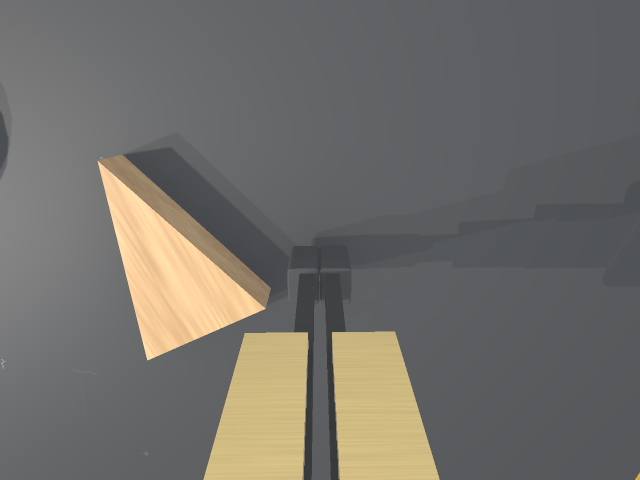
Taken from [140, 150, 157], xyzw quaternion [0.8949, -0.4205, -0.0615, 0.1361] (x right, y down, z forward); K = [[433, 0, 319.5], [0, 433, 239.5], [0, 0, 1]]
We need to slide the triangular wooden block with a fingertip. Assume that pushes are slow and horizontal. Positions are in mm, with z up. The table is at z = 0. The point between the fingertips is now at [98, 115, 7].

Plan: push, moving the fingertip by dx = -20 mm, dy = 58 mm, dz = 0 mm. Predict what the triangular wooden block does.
It slides, and turns counterclockwise by about 20° (seen from above).
